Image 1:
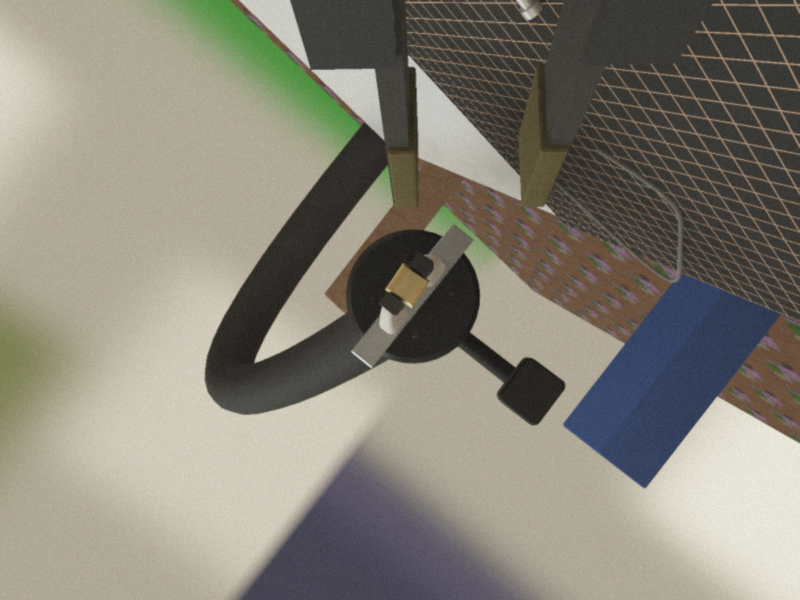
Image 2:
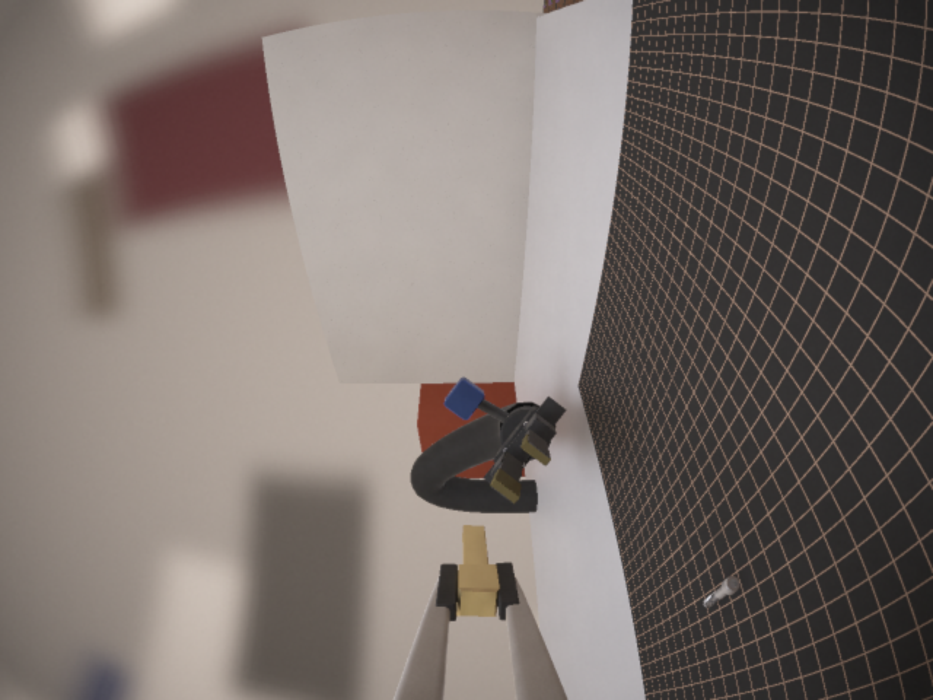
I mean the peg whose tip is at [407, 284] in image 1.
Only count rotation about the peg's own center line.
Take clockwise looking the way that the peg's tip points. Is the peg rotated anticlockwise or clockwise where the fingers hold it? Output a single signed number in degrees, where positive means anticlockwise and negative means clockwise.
-4

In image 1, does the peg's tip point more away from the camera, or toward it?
Toward
